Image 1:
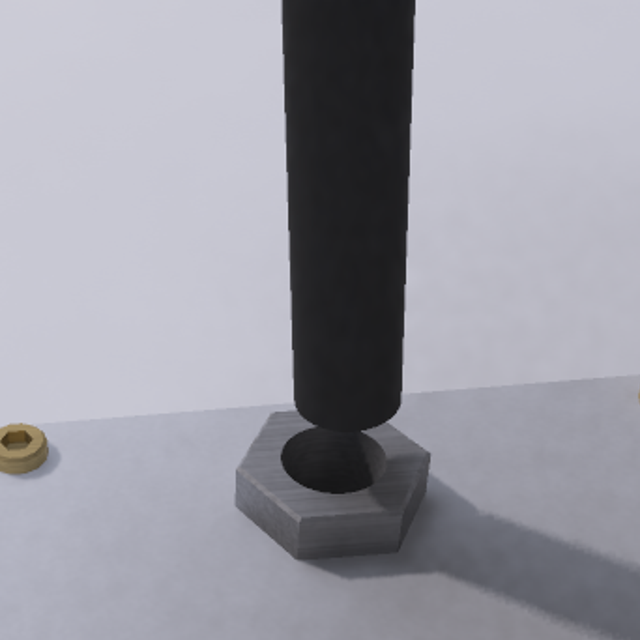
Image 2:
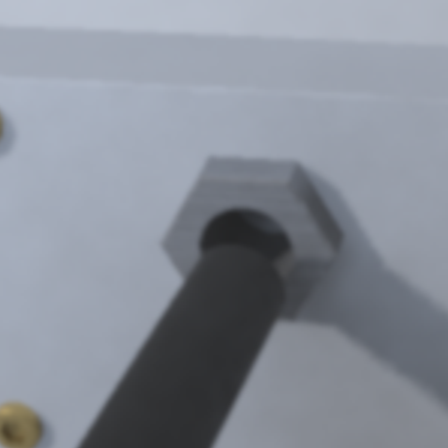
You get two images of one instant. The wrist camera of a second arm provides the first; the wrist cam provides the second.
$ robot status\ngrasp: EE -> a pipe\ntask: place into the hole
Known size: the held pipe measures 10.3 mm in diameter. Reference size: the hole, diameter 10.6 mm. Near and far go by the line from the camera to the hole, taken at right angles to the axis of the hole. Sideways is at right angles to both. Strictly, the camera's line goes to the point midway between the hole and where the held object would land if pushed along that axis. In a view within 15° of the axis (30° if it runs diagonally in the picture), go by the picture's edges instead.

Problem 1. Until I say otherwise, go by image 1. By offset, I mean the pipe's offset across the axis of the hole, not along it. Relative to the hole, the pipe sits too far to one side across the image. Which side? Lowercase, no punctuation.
right
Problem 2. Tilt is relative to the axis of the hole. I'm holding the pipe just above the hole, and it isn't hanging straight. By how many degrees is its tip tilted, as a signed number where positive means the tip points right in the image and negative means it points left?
4°
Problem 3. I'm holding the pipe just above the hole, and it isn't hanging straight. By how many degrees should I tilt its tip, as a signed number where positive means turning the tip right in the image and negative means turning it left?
-4°
